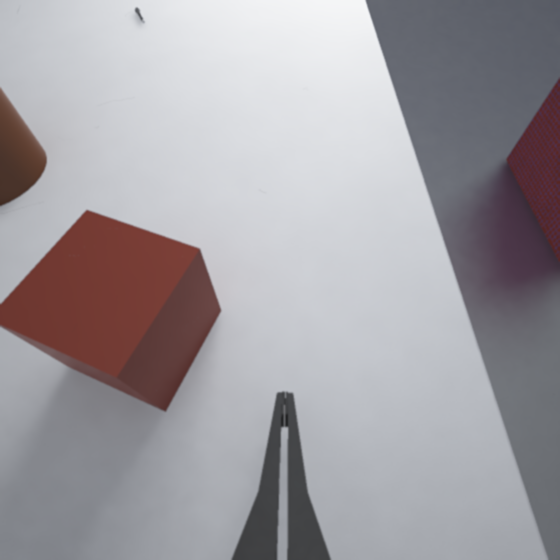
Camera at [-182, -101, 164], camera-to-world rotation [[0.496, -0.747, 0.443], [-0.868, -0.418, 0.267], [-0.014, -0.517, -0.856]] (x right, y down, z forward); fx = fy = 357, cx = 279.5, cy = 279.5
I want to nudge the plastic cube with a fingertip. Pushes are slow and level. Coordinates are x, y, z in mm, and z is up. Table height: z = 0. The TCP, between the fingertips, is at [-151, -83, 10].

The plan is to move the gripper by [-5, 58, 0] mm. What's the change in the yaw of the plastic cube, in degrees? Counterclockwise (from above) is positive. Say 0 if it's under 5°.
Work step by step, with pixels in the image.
The push goes from [285, 397] to [169, 342].
In the image, it goes mostly left.
The center of mass is at [127, 313]. Projected to the push's height, it's at [141, 329].
The push's line passes through the center of mass.
Pushing left, through the center of mass, slides it with almost no turn.
Answer: 0

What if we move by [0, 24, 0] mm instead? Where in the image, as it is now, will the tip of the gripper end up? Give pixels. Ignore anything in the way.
[237, 369]
